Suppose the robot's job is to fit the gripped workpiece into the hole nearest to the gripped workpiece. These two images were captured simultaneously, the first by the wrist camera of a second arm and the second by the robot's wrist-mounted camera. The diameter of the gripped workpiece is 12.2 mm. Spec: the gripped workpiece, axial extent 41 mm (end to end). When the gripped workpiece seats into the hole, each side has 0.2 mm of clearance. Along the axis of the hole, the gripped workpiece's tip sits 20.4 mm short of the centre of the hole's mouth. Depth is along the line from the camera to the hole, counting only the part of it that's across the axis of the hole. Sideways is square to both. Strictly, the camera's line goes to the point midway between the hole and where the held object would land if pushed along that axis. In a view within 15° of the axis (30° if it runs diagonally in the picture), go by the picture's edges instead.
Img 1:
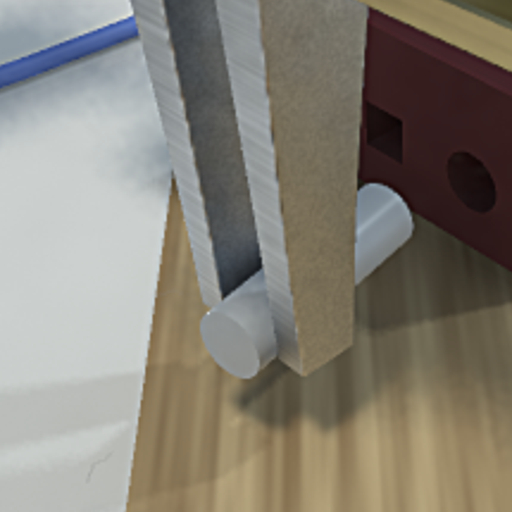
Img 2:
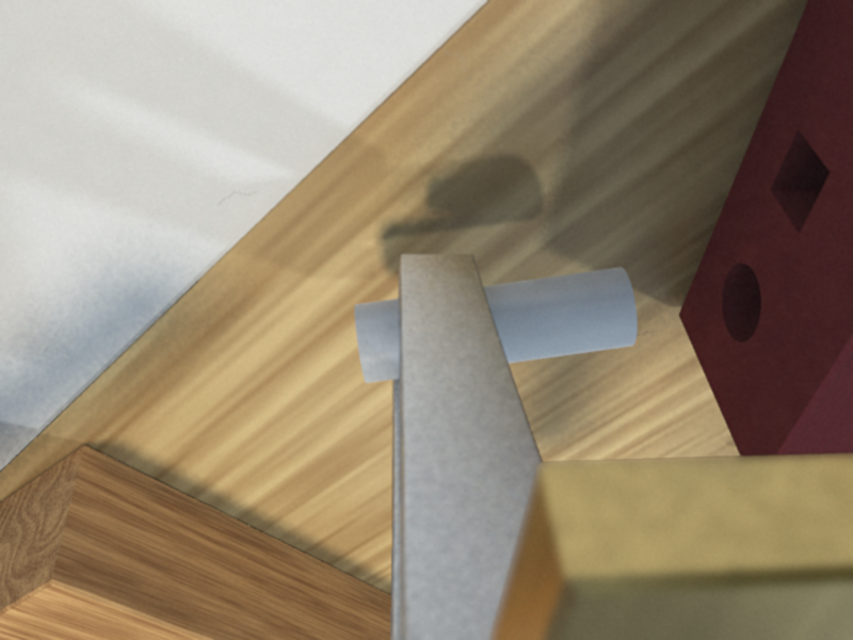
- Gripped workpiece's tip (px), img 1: (384, 213)
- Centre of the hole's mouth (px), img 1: (471, 182)
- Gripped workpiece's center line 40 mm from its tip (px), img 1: (233, 341)
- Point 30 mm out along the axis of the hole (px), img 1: (353, 255)
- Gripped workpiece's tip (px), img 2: (625, 306)
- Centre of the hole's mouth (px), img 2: (740, 302)
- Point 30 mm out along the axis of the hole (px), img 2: (558, 303)
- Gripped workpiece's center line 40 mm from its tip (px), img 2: (367, 342)
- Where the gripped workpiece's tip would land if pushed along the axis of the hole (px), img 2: (751, 305)
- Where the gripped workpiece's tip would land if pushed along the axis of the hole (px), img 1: (463, 165)

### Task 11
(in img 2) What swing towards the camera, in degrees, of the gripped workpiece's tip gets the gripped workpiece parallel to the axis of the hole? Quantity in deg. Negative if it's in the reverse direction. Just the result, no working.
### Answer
-6.6

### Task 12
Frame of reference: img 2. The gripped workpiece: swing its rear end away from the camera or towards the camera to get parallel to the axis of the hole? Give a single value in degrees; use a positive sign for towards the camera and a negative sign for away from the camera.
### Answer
6.6

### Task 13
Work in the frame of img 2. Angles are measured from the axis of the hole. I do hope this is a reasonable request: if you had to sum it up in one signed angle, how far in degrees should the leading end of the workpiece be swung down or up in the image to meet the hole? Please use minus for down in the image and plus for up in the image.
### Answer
-7.6°

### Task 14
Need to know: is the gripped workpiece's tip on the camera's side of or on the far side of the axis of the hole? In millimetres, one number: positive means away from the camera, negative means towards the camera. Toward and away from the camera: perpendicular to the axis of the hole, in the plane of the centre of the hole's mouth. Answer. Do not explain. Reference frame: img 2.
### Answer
-3

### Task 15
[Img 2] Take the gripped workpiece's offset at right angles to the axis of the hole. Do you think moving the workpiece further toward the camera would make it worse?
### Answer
Yes

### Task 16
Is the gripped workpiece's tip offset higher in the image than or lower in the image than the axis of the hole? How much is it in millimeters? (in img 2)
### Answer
0 mm

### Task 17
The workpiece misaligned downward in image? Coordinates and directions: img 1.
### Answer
No

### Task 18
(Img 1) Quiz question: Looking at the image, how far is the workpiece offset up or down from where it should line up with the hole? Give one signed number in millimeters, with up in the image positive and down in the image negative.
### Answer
+3 mm
